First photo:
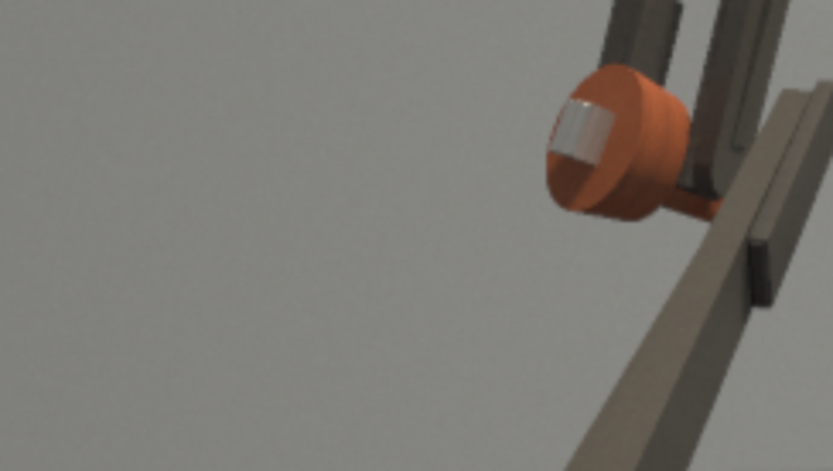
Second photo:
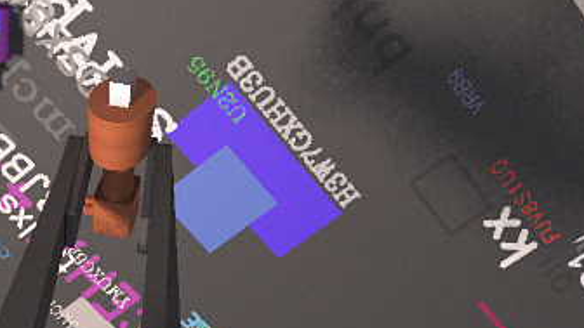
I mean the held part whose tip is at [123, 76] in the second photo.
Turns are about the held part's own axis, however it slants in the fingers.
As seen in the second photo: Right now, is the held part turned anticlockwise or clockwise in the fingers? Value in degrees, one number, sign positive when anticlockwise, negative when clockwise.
-7.3
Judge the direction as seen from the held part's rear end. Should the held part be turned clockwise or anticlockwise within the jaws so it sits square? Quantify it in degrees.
clockwise, 7.3°
